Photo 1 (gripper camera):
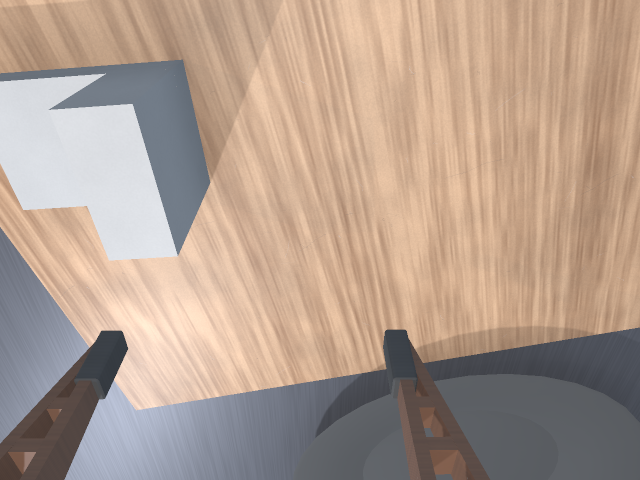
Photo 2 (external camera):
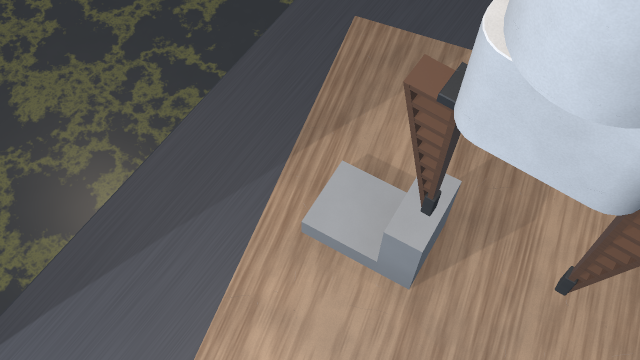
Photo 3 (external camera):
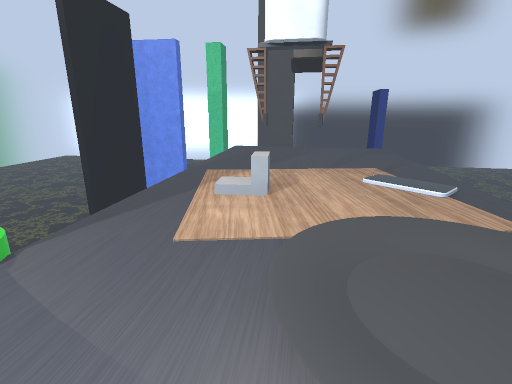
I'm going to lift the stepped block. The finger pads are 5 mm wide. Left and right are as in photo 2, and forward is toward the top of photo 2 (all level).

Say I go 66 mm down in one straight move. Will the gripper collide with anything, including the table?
Yes.
